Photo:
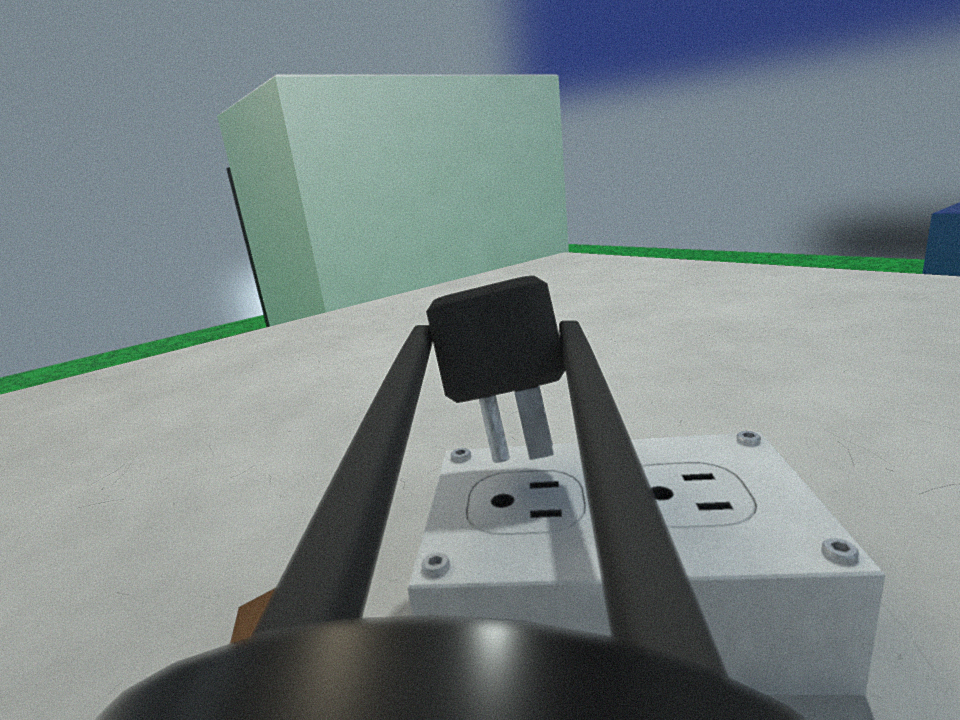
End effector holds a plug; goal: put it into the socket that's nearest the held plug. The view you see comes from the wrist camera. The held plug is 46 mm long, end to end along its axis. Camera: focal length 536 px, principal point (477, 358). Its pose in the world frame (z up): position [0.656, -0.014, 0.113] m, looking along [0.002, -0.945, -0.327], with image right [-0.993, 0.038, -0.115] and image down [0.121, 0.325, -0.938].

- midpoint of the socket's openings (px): (525, 499)
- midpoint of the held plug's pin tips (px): (523, 456)
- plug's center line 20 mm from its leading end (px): (506, 383)
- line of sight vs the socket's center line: 56°
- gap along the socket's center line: 8 mm
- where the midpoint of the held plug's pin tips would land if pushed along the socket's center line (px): (525, 483)
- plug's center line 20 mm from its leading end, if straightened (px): (516, 387)

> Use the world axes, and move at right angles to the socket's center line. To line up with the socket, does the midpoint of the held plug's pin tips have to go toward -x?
no

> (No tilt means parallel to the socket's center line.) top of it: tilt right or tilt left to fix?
right

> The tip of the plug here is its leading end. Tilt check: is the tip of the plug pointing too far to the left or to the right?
right

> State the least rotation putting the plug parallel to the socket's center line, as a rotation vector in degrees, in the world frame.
[-20, -6, 0]

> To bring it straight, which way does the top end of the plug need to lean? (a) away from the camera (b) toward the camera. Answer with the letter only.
b

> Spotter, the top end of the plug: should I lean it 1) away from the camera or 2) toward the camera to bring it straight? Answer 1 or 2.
2

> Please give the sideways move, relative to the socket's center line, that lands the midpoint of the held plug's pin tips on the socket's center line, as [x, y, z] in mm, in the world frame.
[1.1, 7.2, 0.0]

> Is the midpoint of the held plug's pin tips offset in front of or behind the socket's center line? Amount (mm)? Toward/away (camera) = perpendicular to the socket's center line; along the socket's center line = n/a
7 mm behind

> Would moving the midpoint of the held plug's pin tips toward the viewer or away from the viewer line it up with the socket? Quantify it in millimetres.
7 mm toward

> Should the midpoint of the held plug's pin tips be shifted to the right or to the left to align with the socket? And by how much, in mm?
1 mm left

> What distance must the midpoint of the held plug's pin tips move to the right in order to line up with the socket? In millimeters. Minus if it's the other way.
-1
